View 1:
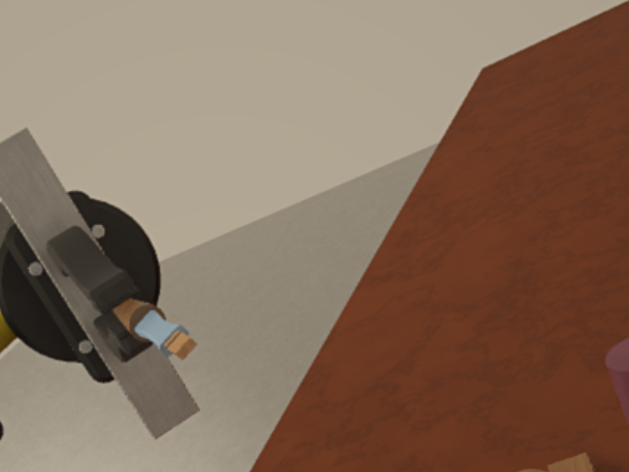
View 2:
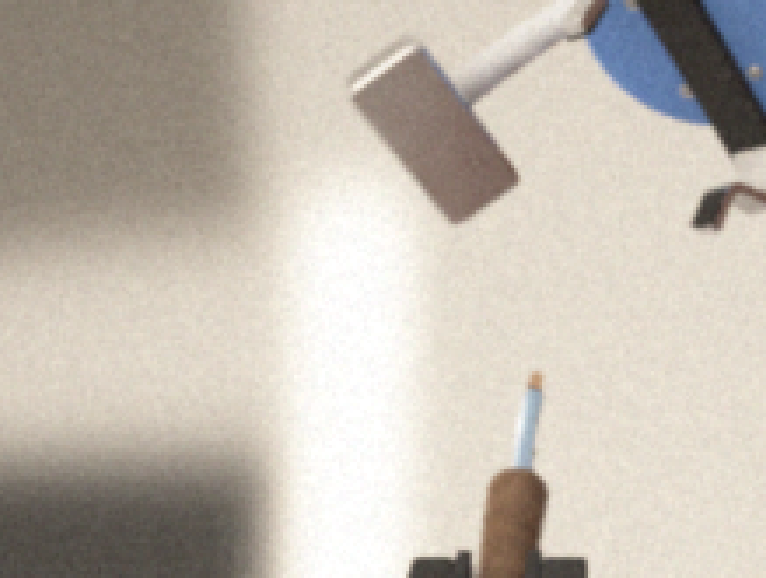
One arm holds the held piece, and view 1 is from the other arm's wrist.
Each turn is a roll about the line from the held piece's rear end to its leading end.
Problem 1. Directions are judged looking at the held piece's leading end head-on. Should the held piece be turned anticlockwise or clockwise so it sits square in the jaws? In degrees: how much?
15.9° clockwise
